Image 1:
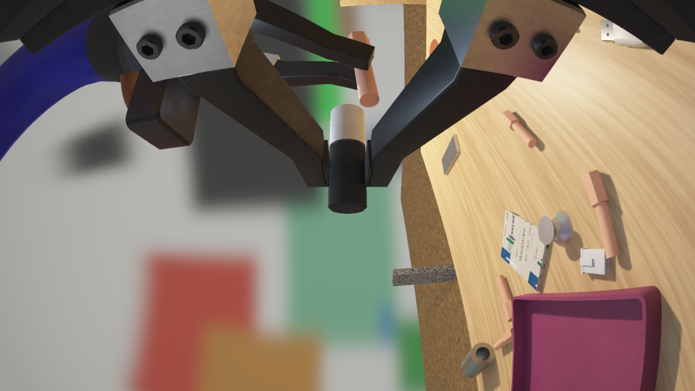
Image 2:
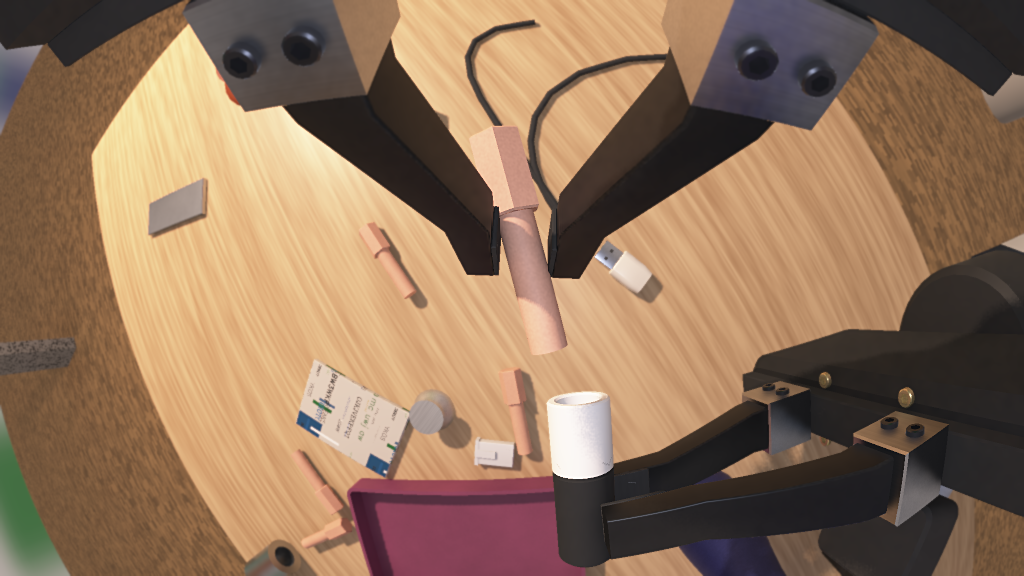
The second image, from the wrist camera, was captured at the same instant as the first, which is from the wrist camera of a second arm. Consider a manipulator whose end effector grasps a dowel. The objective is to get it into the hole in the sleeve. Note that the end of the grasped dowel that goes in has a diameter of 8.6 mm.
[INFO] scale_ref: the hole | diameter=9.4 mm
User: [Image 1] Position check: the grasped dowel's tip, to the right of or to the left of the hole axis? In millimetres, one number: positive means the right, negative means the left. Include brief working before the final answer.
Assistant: Tip at (369, 100), hole at (347, 113)
Gap along the axis ≈ 10.0 mm
Pushed straight in, it lands at (370, 119)
Its miss has a component of 22.8 px to the right
Scale that way ≈ 2.5 px/mm
Offset = 22.8 / 2.5 = 9.1 mm
So: +9.1
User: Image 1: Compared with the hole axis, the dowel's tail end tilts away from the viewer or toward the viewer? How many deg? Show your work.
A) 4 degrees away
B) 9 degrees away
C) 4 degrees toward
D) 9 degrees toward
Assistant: Tip at (369, 100)
50 mm back along its center line: (357, 40)
If it were straight, that would be at (365, 29)
The difference has a component of 10.4 px away from the viewer
At about 1.37 px/mm, that's 10.4 / 1.37 = 7.6 mm
Its tail end leans asin(7.6 / 50) = 9° that way, so its tip points toward the viewer
So: B
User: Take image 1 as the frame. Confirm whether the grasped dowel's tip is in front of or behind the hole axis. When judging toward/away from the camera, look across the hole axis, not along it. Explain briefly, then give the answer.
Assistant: Image 1: tip at (369, 100), hole at (347, 113)
Image 2: tip at (549, 349), hole at (578, 398)
Let g be the gap along the axis, d the offset away from image 1's camera, and s the offset to the right in image 1
s ≈ 9.1 mm
In image 1 it looks 5.6 mm out along the axis: 0.82 g - 0.57 d + 0.03 s = 5.6
In image 2 it looks -5.6 mm across the axis (right is positive): -1.0 d - 0.07 s = -5.6
Solving: g = 9.9 mm, d = 5.0 mm
So: behind
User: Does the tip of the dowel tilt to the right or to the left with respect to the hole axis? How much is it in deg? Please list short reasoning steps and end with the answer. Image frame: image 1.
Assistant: Tip at (369, 100)
50 mm back along its center line: (357, 40)
If it were straight, that would be at (365, 29)
The difference has a component of 7.8 px to the left
At about 1.85 px/mm, that's 7.8 / 1.85 = 4.2 mm
Its tail end leans asin(4.2 / 50) = 5° that way, so its tip points to the right
So: right, 5 degrees
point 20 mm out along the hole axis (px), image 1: (347, 76)
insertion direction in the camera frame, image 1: [0.00, 0.95, -0.31]
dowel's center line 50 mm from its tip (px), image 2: (494, 139)
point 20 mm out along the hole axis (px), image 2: (569, 302)
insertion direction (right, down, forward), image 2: [0.10, 0.99, -0.06]
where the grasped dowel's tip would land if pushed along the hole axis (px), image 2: (553, 391)
